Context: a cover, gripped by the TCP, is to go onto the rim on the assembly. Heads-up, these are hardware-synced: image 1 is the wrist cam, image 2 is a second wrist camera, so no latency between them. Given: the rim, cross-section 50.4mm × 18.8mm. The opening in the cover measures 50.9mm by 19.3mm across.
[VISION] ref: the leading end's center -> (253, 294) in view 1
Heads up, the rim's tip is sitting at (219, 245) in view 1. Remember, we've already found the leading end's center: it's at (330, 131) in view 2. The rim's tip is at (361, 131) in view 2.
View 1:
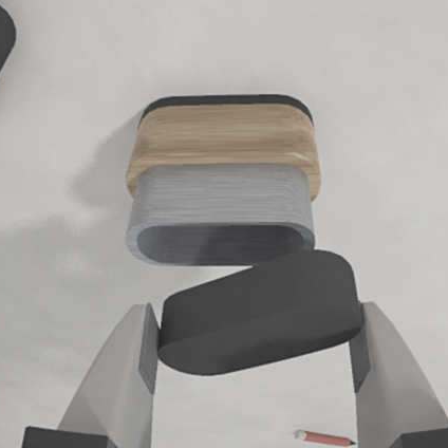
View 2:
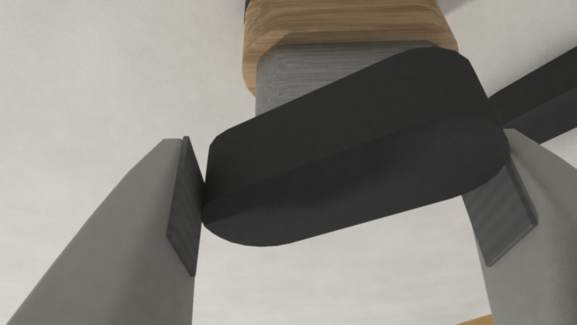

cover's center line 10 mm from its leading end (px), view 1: (254, 327)
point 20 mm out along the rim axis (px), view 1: (216, 311)
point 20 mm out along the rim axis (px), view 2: (376, 204)
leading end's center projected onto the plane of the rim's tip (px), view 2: (326, 100)
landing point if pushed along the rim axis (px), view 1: (253, 268)

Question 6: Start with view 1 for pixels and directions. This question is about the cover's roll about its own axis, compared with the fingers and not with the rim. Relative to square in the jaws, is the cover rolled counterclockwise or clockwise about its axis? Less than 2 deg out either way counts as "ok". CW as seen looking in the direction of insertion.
counterclockwise

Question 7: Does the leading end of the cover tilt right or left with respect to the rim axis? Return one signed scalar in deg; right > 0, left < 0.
0

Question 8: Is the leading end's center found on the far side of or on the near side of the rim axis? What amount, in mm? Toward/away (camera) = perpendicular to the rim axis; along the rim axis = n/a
9.9 mm to the far side

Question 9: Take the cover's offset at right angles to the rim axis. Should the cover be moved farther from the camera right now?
No

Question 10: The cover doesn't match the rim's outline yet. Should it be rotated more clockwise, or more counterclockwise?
It should be rotated more clockwise.

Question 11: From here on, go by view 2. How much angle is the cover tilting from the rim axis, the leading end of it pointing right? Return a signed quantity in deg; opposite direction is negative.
0

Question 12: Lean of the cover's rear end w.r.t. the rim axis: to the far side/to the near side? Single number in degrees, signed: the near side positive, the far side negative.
0
